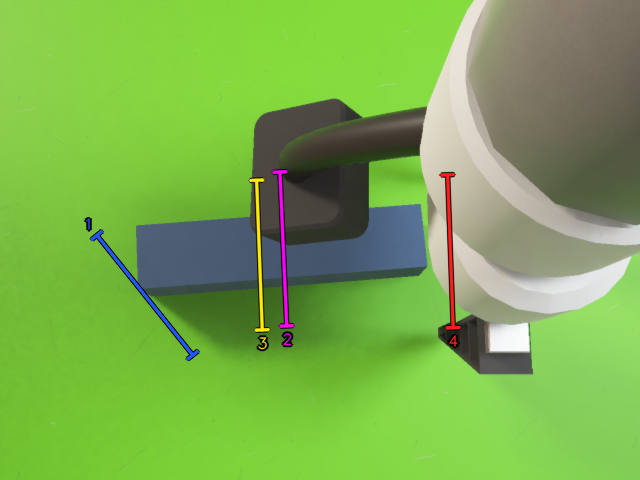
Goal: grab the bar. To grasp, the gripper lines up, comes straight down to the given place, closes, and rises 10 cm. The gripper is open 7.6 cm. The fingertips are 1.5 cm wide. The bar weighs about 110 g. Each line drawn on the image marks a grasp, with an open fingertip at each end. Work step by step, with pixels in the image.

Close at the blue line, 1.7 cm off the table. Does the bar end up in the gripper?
Open fingertips: [96, 235] and [192, 355]
Way in: clear.
The fingers overlap it by 1.3 cm from their tips.
They only catch its edge, so the first finger pushes it aside.
Answer: No.
